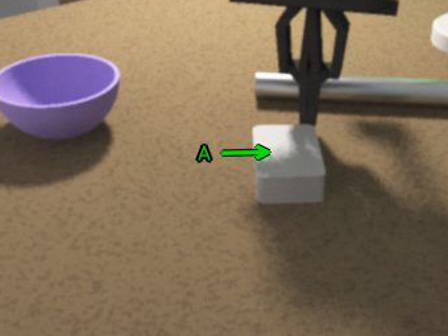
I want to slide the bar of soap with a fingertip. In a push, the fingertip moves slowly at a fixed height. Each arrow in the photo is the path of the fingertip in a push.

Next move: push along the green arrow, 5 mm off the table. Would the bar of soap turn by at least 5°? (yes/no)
yes
